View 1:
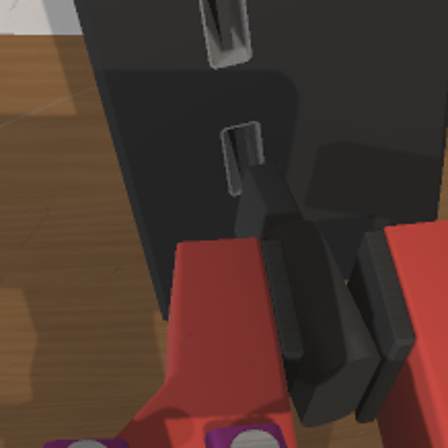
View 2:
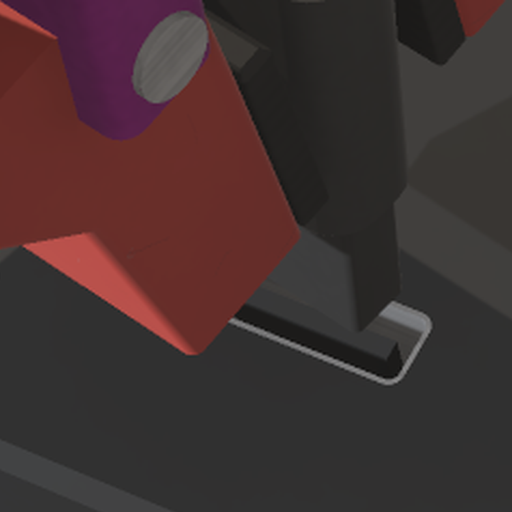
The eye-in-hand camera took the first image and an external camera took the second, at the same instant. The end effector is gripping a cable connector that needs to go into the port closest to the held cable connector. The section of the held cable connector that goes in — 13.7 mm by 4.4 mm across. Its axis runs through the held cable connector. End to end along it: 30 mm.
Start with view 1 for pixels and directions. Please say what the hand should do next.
Swing the cable connector's tail end 6° left and 2° towards the camera, pivoting on its tip. Twist it 11° counterclockwise, as seen from its tail end. Then push it straight in.

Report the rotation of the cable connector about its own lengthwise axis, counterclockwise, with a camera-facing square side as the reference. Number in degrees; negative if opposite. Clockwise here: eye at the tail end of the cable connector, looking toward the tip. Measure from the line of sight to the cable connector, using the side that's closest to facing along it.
-21
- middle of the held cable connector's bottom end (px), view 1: [254, 196]
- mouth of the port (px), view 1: [244, 160]
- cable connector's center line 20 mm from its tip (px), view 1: [309, 321]
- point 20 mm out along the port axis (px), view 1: [278, 280]
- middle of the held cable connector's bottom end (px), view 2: [291, 255]
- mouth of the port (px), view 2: [309, 311]
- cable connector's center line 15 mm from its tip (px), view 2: [269, 91]
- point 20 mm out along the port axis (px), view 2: [252, 126]
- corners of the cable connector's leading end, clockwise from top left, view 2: [177, 220], [227, 174], [406, 290], [357, 338]
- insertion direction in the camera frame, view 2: [0.03, 0.44, 0.90]
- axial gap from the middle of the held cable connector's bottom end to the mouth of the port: 6.5 mm
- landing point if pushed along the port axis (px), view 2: [309, 311]
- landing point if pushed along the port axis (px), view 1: [244, 160]

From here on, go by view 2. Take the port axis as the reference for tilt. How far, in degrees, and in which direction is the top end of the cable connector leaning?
6° to the right

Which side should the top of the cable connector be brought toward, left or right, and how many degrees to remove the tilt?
Left, 6°
